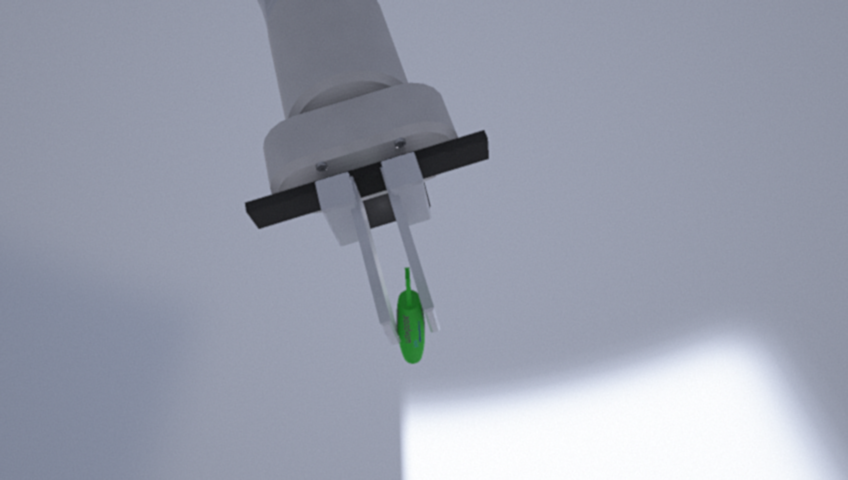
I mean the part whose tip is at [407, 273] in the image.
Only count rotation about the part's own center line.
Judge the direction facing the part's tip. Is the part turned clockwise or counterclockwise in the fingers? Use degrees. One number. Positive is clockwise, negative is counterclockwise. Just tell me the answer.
11
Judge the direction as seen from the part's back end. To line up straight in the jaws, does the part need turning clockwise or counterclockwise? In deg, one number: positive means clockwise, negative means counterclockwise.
11
